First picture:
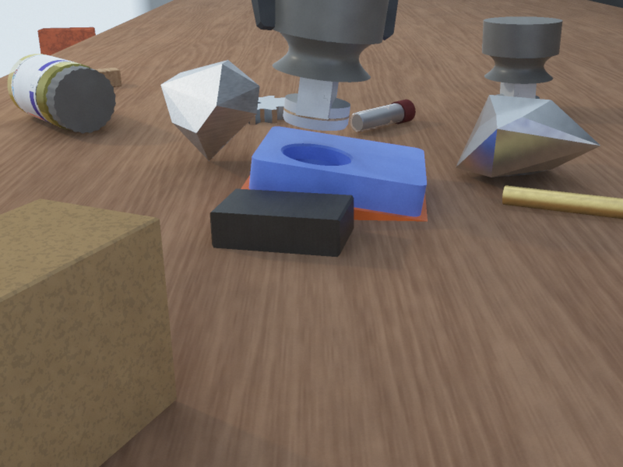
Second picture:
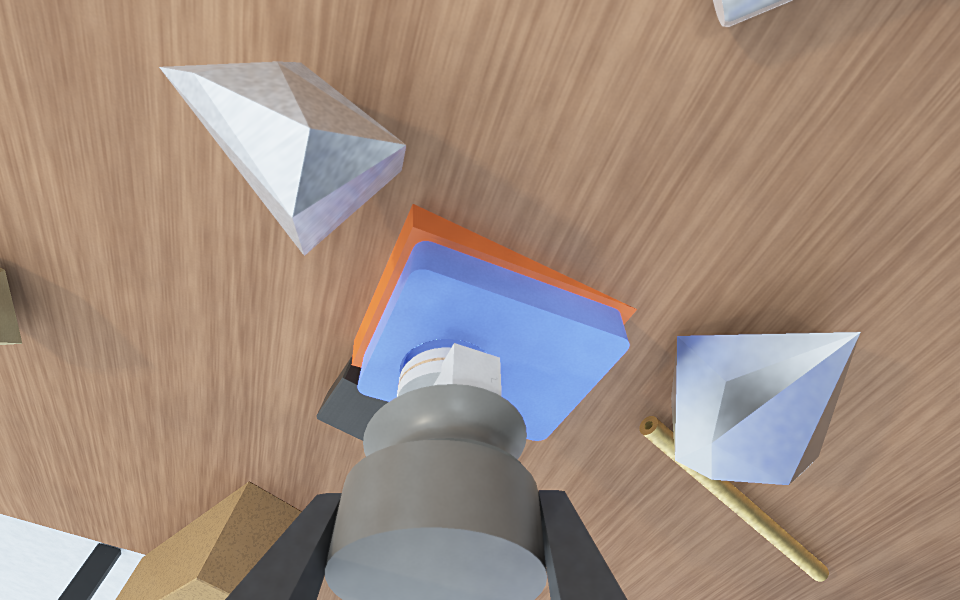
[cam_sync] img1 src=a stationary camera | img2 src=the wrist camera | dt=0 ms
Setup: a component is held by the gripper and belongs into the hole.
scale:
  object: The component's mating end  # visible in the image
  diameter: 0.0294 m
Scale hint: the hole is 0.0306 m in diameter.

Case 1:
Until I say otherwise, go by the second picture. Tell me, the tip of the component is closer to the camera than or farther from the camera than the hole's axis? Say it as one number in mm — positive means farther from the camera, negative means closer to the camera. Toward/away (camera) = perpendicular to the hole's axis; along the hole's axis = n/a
-10
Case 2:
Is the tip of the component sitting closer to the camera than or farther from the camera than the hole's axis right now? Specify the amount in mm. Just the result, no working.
10 mm closer
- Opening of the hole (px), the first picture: x=317, y=154
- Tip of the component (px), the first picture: x=315, y=122
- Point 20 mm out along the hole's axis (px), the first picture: x=323, y=110
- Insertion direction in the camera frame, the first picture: [-0.13, 0.92, 0.37]
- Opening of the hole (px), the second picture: x=448, y=373
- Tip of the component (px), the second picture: x=448, y=379
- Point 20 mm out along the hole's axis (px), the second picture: x=445, y=422
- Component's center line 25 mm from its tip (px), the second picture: x=444, y=449
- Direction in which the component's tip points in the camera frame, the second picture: [0.00, -0.64, 0.77]
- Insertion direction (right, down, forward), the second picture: [0.00, -0.66, 0.75]
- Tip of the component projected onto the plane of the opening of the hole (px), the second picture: x=449, y=352
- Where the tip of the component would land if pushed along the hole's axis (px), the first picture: x=311, y=147
